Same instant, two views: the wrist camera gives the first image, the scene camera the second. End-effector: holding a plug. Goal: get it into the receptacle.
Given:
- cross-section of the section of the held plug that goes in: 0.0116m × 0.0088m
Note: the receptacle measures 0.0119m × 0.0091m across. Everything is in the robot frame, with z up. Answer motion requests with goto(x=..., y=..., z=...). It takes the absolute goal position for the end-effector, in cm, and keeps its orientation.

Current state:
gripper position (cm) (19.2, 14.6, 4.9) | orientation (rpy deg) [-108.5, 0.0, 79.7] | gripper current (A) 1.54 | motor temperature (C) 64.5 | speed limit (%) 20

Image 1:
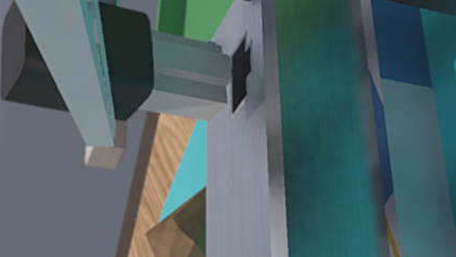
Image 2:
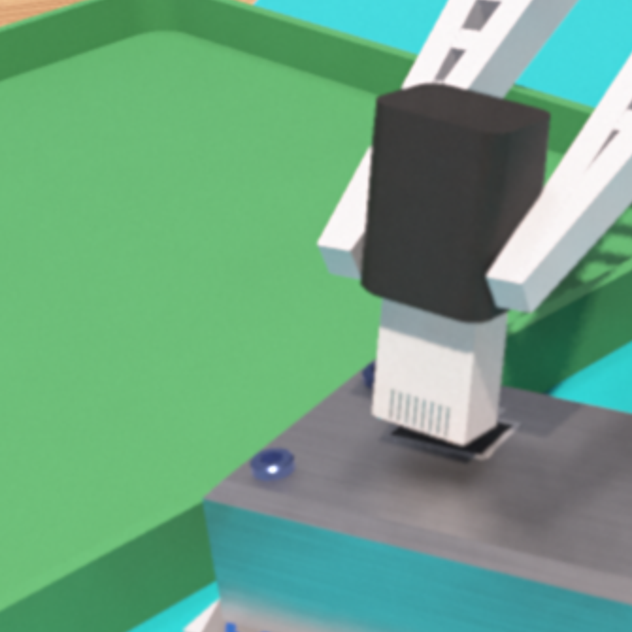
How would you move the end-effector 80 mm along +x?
goto(x=27.2, y=14.6, z=4.9)
